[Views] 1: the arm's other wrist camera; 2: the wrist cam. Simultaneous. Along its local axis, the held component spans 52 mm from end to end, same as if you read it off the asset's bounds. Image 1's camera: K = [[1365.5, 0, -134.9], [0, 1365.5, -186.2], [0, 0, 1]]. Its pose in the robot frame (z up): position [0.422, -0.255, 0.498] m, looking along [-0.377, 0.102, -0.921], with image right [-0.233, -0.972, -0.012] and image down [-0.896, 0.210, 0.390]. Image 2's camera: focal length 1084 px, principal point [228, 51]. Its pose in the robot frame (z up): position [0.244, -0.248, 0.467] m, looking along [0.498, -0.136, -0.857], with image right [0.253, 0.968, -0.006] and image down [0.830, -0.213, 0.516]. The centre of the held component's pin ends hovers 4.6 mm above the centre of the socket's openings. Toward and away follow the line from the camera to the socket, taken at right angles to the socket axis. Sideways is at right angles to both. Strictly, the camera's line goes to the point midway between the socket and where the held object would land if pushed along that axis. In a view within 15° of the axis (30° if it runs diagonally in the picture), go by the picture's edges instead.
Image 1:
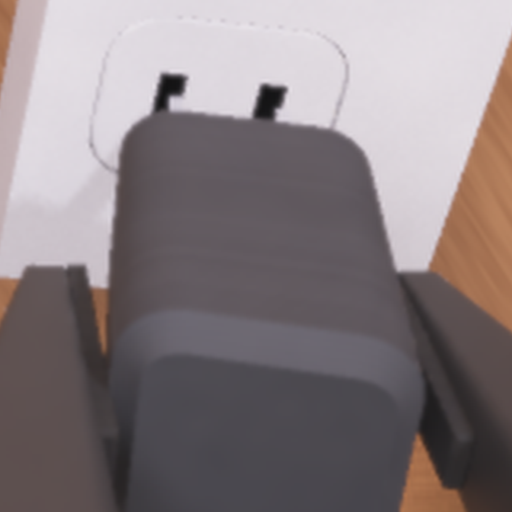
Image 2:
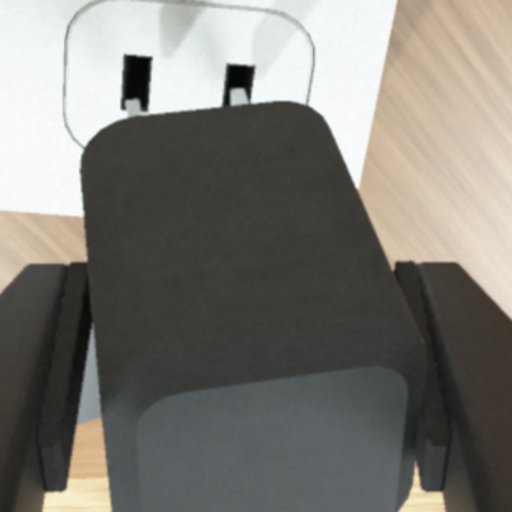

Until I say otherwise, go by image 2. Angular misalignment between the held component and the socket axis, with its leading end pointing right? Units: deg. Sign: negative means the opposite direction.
-10
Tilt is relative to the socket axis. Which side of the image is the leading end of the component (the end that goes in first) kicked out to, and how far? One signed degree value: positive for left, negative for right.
10°
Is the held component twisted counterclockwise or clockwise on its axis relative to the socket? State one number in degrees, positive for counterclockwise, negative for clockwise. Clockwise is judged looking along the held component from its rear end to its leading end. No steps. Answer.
6
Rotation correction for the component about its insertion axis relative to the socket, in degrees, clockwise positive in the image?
+6
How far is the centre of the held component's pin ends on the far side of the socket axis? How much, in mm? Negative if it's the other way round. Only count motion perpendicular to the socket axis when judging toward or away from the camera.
0.8
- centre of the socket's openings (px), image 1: [217, 107]
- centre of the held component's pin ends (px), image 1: [226, 123]
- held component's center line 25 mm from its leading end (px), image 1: [238, 259]
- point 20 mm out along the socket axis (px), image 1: [257, 211]
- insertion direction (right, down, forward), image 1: [0.01, -0.39, 0.92]
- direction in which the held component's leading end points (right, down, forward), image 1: [0.19, -0.37, 0.91]
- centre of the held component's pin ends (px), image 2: [185, 114]
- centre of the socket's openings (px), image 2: [187, 88]
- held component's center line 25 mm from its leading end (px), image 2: [219, 252]
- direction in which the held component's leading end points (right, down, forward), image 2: [-0.17, -0.52, 0.84]
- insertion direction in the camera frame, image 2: [0.01, -0.52, 0.86]
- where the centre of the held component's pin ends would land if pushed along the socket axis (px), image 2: [187, 93]
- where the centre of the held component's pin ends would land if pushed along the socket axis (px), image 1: [218, 101]
